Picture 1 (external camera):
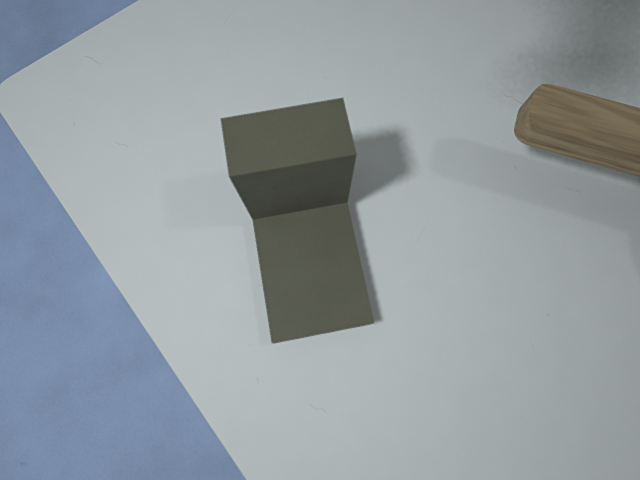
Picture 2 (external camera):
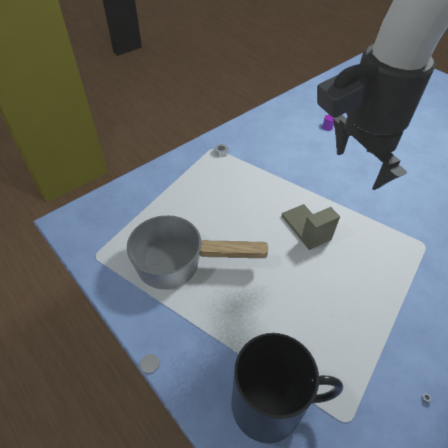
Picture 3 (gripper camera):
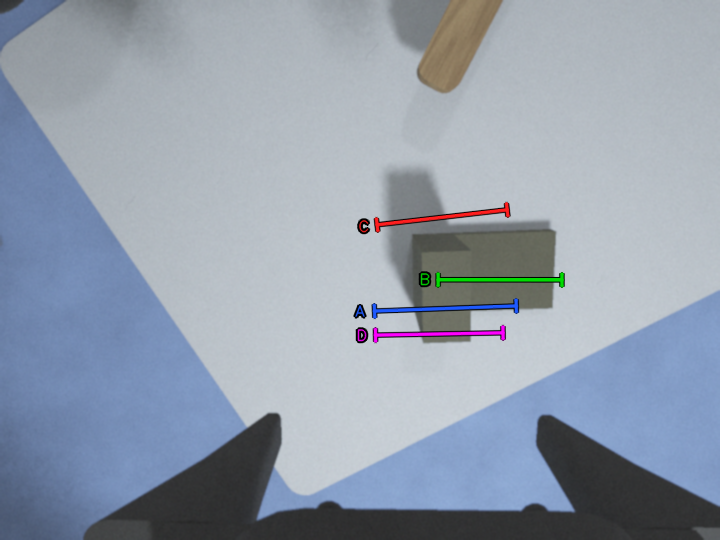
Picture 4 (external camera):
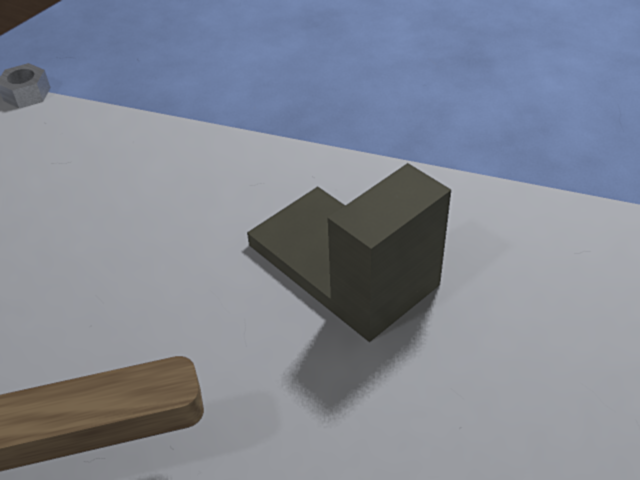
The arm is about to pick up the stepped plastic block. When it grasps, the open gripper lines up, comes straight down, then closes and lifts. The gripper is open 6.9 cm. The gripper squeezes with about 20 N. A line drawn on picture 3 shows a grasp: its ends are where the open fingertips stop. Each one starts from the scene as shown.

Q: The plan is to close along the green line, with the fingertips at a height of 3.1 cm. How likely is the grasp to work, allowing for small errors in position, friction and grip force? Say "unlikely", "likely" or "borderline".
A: unlikely

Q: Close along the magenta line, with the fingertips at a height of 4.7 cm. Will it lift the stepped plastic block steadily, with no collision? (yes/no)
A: yes
